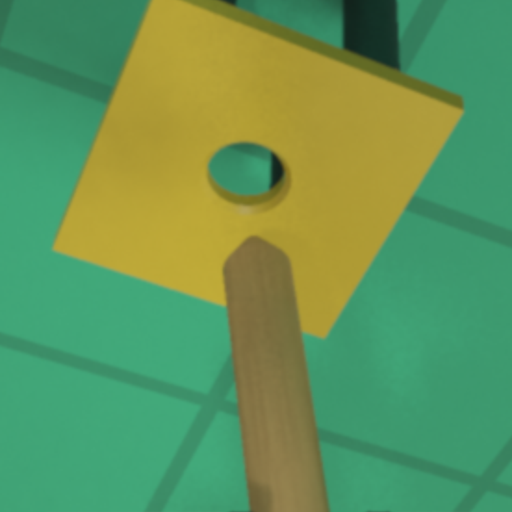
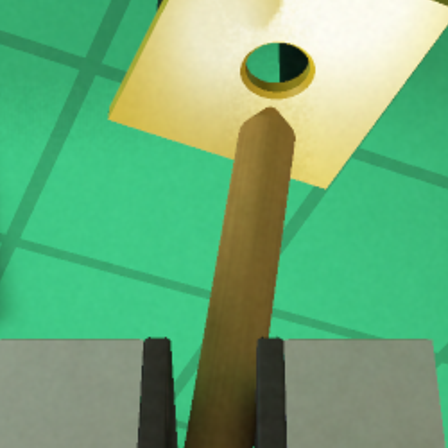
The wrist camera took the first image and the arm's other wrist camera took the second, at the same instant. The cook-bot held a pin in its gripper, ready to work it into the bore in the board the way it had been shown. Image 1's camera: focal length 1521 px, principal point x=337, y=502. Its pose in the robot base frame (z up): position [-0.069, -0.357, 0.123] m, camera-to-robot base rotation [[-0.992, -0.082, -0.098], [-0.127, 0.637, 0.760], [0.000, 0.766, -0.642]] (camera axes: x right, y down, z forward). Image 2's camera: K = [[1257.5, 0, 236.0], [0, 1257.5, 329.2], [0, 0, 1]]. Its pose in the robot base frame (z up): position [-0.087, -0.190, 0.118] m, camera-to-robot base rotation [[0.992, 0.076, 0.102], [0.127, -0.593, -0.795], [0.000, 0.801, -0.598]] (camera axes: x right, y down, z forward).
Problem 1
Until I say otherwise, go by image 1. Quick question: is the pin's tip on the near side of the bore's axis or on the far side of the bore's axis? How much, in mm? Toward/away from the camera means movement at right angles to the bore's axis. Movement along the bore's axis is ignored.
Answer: Far side, 1 mm
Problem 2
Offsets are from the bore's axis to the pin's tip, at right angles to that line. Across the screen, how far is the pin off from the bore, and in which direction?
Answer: 1 mm to the right
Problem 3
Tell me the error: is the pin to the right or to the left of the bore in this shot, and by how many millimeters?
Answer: To the right, 1 millimeter
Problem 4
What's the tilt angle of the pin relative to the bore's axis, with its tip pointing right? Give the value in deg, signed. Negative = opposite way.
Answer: -7.1
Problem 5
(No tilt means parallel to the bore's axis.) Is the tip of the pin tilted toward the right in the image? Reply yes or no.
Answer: no
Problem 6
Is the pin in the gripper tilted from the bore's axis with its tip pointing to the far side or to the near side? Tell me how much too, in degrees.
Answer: Far side, 0.6°
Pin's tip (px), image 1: x=253, y=242
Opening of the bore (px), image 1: x=245, y=178
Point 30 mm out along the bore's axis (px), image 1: x=229, y=443
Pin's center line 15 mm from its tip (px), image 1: x=271, y=372
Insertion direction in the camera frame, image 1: [0.00, -0.77, 0.64]
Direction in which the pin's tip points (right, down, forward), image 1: [-0.12, -0.76, 0.64]
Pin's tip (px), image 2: x=270, y=112
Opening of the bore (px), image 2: x=277, y=71
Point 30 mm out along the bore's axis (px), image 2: x=284, y=302
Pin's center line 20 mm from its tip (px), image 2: x=246, y=268
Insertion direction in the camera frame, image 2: [0.00, -0.80, 0.60]
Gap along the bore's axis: 7 mm
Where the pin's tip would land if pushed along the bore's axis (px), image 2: x=269, y=64
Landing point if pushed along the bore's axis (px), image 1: x=256, y=187
